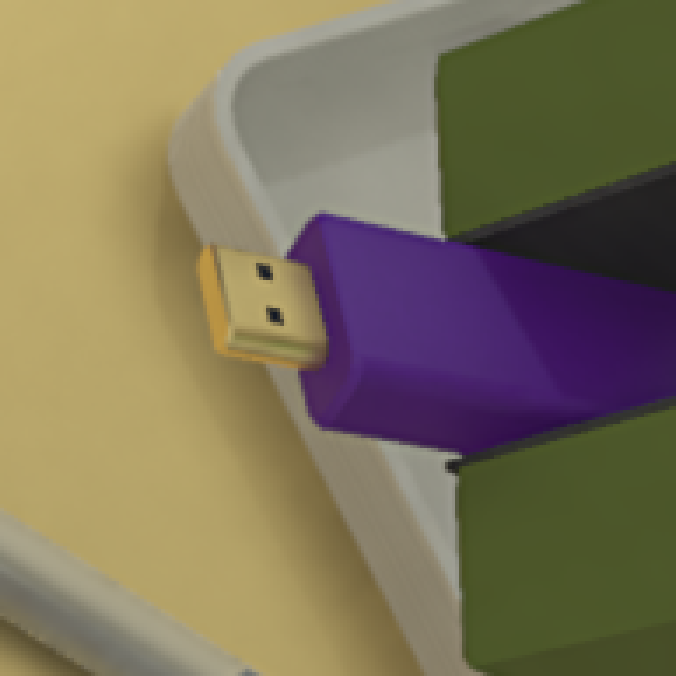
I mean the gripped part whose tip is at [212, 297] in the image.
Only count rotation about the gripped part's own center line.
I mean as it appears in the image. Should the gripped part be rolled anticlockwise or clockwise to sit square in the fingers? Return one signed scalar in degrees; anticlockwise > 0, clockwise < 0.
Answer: -19
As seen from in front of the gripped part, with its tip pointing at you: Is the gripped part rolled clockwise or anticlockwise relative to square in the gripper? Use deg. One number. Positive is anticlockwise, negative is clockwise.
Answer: 19
